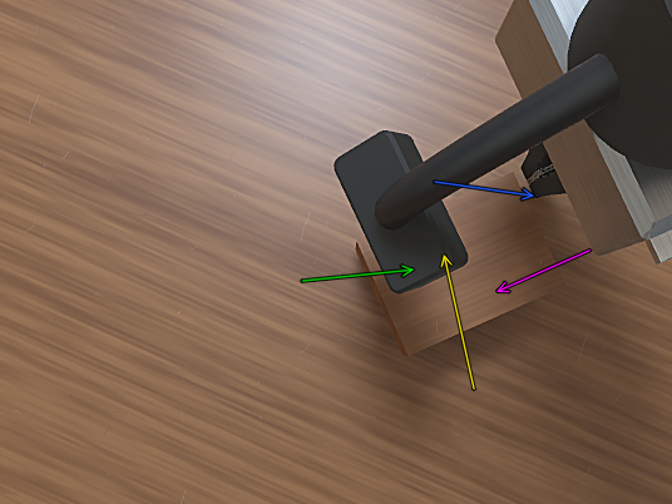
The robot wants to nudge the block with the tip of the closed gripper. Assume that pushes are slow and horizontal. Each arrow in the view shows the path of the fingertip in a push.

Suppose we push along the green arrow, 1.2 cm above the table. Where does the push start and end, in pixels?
From [302, 280] to [412, 269]

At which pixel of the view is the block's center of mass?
[456, 266]

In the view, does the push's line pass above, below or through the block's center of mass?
Through it

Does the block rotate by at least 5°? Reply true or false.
false
